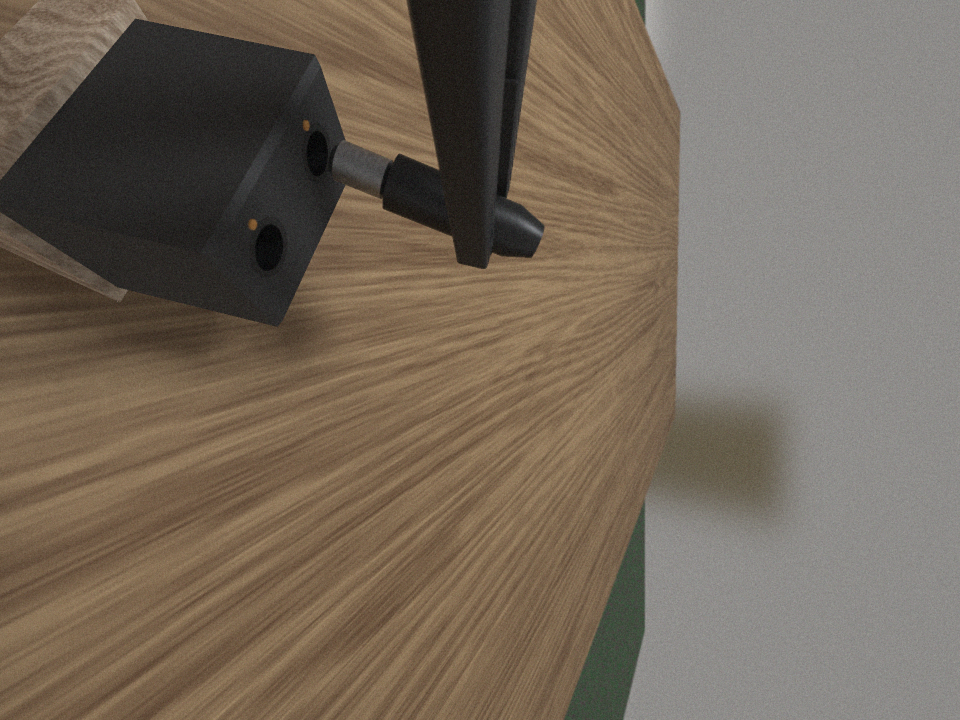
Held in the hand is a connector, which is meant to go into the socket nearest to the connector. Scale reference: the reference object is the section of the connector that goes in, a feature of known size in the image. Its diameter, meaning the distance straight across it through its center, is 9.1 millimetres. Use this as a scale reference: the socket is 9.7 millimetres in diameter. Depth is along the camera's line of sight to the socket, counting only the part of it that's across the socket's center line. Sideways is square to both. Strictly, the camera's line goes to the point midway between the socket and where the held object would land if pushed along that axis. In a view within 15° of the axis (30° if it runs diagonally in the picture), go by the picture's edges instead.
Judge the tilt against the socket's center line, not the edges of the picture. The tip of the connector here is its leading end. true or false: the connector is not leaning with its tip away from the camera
true
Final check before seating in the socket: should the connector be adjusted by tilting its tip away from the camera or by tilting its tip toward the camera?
It should be adjusted by tilting its tip 9° away from the camera.
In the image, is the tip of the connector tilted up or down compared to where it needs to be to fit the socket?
up
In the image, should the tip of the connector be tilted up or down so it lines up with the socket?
down
